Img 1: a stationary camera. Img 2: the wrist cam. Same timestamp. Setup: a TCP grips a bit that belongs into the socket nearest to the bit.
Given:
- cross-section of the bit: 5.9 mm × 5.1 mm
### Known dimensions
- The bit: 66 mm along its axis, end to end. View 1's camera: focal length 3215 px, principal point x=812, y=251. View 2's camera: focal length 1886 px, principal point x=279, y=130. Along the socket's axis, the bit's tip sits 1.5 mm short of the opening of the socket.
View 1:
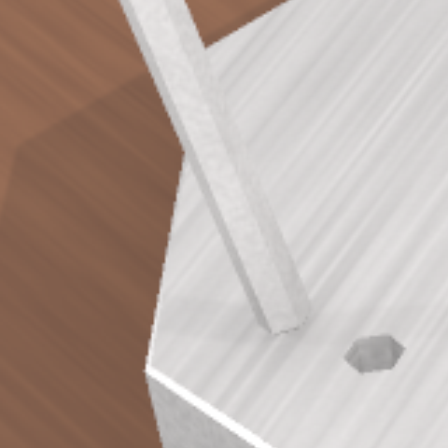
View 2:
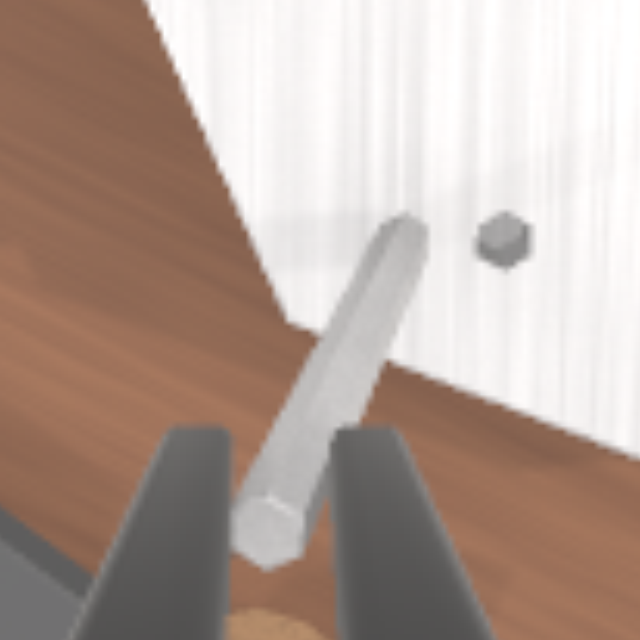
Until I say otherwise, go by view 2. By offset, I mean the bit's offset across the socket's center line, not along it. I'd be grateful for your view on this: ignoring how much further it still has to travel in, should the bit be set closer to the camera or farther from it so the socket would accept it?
farther
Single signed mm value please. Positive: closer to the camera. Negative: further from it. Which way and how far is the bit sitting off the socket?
4
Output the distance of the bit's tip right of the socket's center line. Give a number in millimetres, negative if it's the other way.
-10
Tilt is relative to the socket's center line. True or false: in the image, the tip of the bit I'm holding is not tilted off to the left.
True
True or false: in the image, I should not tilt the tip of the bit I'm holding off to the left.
False
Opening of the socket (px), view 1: x=374, y=353
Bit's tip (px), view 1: x=287, y=319
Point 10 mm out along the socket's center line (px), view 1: x=361, y=279
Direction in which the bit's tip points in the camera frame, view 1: [0.24, 0.80, 0.55]
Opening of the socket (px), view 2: x=504, y=241
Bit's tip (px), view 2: x=405, y=238
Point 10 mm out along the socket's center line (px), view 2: x=516, y=273
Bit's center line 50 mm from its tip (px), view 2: x=310, y=438
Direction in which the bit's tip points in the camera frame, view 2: [0.21, -0.25, 0.95]
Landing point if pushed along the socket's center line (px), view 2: x=404, y=234
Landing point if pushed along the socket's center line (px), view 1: x=289, y=330
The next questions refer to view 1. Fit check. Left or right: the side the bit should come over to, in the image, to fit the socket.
Right
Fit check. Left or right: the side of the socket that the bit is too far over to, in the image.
Left
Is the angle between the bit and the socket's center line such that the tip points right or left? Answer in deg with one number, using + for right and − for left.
10
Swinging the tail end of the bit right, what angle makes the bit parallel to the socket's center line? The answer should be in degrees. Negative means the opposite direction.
10
